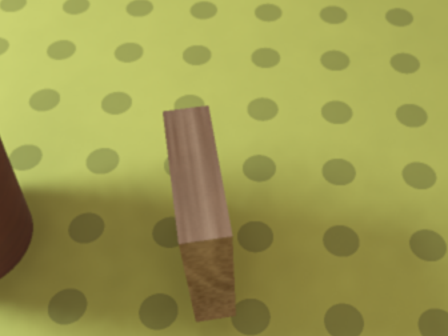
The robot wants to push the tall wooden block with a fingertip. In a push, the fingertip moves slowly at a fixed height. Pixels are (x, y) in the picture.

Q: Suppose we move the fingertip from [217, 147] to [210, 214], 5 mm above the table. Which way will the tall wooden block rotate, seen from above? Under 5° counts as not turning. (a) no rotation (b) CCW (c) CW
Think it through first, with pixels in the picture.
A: In the picture, it goes mostly down.
The center of mass is at [201, 221]. Projected to the push's height, it's at [206, 255].
The push's line passes through the center of mass.
Pushing down, through the center of mass, slides it with almost no turn.
Answer: a
